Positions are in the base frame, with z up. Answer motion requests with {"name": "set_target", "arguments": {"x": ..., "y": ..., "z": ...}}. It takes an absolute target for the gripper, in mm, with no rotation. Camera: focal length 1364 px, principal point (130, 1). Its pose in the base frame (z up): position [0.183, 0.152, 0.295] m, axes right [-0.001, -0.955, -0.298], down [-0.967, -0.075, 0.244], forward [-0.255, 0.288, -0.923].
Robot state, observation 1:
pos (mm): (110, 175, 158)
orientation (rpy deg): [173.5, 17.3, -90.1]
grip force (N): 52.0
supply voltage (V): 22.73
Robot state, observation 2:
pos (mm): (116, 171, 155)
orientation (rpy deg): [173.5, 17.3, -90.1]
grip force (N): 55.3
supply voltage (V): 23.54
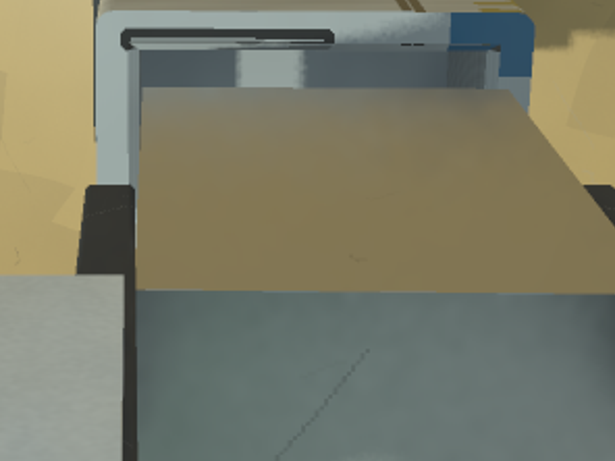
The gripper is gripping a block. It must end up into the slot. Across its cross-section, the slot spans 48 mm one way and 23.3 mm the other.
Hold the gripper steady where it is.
{"name": "set_target", "arguments": {"x": 116, "y": 171, "z": 155}}

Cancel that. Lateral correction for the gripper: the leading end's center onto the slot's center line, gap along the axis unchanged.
{"name": "set_target", "arguments": {"x": 116, "y": 171, "z": 155}}

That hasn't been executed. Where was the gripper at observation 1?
(110, 175, 158)

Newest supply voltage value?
23.54 V
